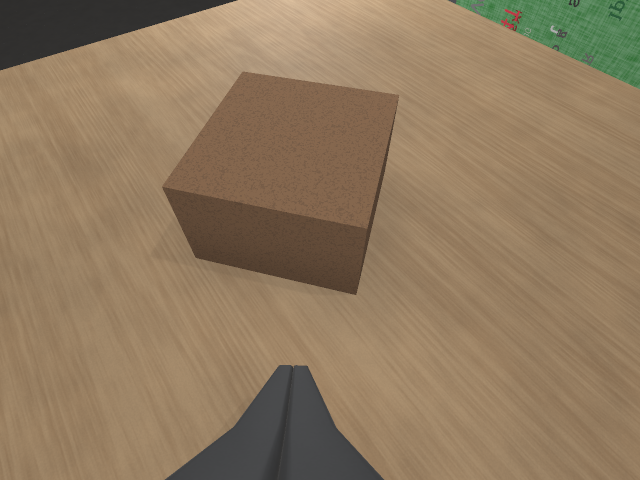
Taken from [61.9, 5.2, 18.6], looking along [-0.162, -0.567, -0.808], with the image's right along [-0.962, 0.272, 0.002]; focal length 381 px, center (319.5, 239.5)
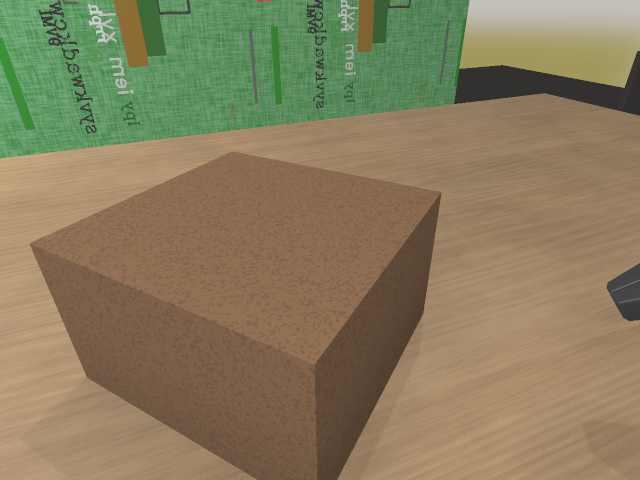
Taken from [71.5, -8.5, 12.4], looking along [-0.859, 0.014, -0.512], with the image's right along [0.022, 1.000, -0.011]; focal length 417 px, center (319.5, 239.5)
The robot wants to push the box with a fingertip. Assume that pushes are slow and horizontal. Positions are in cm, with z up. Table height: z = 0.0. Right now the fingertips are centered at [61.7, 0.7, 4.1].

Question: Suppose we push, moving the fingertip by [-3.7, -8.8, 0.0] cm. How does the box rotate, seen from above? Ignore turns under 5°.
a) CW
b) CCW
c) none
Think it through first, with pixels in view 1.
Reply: The push goes from [293, 372] to [323, 188].
In view 1, it goes mostly up.
The center of mass is at [296, 177]. Projected to the push's height, it's at [295, 162].
The push's line passes right of the center of mass.
Pushing up, right of the center of mass, turns it counterclockwise.
Answer: b
